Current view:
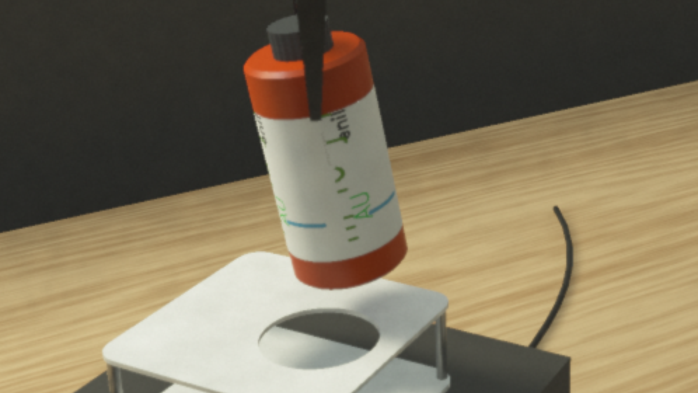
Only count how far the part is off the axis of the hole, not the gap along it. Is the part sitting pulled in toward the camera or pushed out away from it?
Pushed out away from the camera, 23.2 mm.
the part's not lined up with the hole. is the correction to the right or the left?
to the left
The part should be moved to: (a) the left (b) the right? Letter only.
a
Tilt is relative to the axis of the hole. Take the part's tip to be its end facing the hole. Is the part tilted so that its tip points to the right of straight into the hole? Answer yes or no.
yes
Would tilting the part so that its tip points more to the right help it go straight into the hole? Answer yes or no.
no
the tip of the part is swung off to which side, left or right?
right
